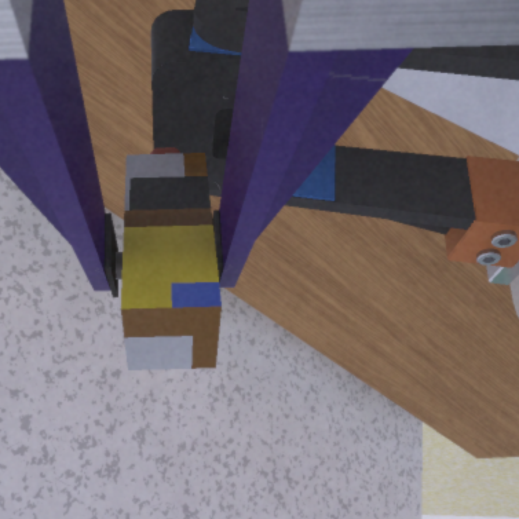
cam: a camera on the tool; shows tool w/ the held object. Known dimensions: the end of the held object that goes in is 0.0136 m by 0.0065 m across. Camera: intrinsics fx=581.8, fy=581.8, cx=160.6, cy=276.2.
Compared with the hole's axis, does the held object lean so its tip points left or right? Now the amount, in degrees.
left, 1 deg
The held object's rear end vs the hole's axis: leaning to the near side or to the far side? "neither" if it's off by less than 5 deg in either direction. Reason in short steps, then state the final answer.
Tip at (165,169)
30 mm back along its center line: (169,276)
If it were straight, that would be at (169,292)
The difference has a component of 14.2 px to the near side
At about 2.83 px/mm, that's 14.2 / 2.83 = 5.0 mm
Its rear end leans asin(5.0 / 30) = 10° that way, so its tip points to the far side
=> near side
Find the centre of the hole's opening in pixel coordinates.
(231,134)
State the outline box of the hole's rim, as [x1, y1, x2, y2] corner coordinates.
[211, 108, 253, 158]
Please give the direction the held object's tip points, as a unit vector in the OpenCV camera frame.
[-0.02, -0.75, 0.66]
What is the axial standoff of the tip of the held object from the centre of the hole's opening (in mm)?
9.3 mm
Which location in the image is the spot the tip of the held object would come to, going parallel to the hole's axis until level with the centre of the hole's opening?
(164,138)
